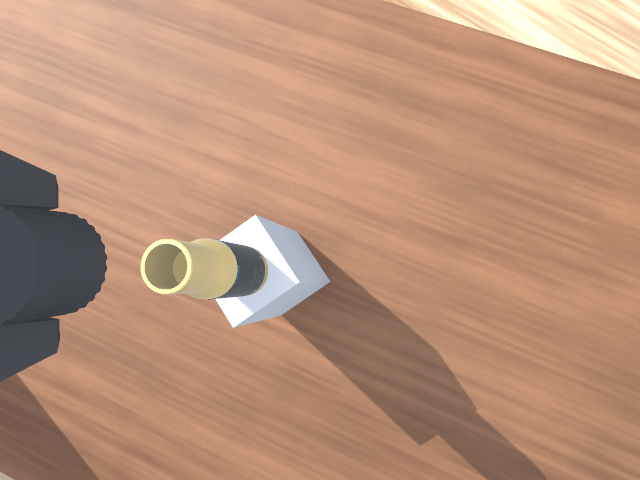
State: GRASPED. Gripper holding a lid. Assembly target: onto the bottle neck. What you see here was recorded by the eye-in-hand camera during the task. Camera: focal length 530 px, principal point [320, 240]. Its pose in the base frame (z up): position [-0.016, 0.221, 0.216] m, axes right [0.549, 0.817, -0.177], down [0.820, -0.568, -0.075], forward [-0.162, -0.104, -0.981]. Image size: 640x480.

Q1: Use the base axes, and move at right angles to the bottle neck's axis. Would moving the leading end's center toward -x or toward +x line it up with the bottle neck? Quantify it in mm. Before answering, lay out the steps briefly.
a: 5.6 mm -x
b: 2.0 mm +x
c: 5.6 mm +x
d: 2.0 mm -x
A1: Move toward the bottom of the picture ≈ -0.5 mm, along [0.80, -0.60, 0.00]
Move further from the camera ≈ -10.0 mm, along [-0.60, -0.80, 0.00]
x: -0.5 × 0.8 + -10.0 × -0.6 = 5.6 mm
Answer: c
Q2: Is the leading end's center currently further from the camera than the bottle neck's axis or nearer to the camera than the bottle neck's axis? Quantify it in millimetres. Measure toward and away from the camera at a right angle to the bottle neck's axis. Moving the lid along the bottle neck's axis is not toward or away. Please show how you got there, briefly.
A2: Leading end at [60, 263], bottle neck at [165, 266]
Gap along the axis ≈ 24.8 mm
Pushed straight on, it lands at [127, 266]
Its miss has a component of 38.2 px further from the camera
Scale that way ≈ 3.81 px/mm
Offset = 38.2 / 3.81 = 10.0 mm
Answer: further, 10.0 mm
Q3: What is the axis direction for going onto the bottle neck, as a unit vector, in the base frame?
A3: [0.00, 0.00, -1.00]
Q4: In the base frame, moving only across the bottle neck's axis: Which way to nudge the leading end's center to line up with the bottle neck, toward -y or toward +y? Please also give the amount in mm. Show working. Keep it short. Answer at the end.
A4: Move toward the bottom of the picture ≈ -0.5 mm, along [0.80, -0.60, 0.00]
Move further from the camera ≈ -10.0 mm, along [-0.60, -0.80, 0.00]
y: -0.5 × -0.6 + -10.0 × -0.8 = 8.3 mm
Answer: +y, 8.3 mm
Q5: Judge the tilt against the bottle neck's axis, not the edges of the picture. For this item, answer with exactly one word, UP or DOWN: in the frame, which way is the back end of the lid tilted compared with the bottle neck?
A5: DOWN
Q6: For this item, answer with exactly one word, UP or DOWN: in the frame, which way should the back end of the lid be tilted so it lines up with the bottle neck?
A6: UP
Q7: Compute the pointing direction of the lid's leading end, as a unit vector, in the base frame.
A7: [-0.04, 0.03, -1.00]
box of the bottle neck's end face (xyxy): [139, 238, 192, 294]
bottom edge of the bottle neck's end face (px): [163, 294]
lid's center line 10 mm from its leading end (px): [24, 264]
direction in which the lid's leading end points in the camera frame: [0.18, 0.03, 0.98]
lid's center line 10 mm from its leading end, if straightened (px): [24, 261]
